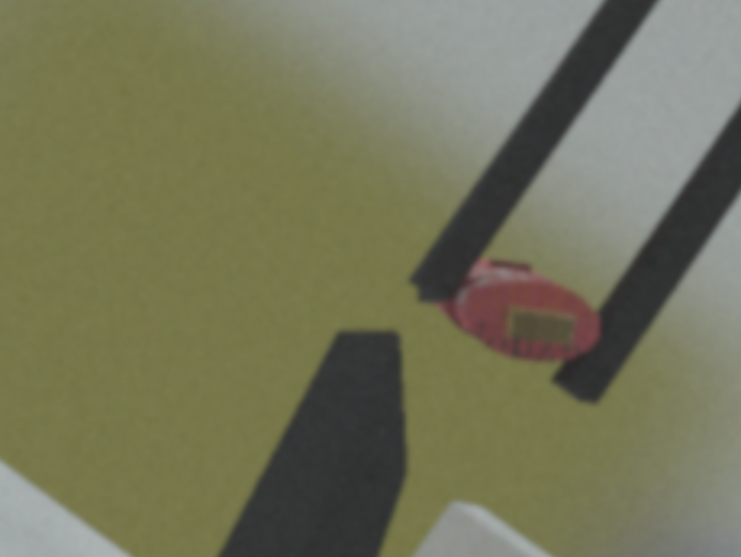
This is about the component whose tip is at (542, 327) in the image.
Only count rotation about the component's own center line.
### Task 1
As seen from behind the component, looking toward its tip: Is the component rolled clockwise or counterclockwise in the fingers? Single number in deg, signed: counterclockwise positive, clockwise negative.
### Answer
-27

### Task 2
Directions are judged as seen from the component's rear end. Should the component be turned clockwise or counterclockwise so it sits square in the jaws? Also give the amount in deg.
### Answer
counterclockwise, 27°

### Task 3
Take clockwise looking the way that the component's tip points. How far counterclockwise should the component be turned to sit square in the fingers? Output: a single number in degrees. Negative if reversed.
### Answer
27

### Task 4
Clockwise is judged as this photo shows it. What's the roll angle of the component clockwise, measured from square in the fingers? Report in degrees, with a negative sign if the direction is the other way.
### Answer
-27
